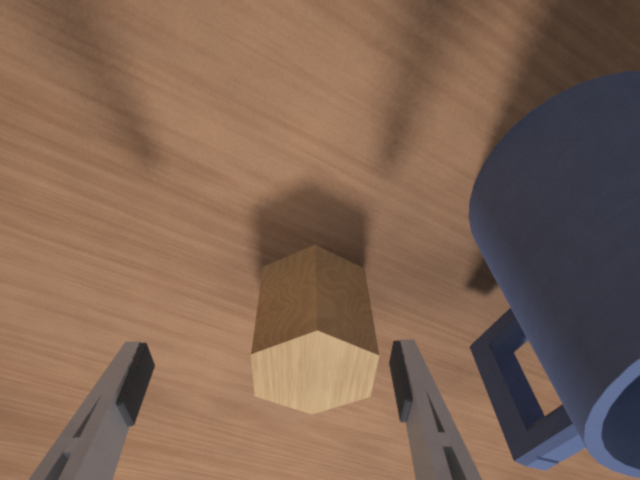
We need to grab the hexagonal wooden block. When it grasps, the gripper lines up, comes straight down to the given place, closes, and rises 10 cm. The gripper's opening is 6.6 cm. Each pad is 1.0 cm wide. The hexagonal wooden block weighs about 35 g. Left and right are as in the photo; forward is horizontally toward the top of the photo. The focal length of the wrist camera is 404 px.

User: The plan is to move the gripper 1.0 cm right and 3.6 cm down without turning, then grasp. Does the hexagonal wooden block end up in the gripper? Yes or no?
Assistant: No

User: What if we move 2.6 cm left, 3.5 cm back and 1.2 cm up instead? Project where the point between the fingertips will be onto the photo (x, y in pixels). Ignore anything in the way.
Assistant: [192, 456]

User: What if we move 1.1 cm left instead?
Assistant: [231, 353]

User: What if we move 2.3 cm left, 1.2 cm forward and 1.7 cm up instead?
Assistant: [159, 381]
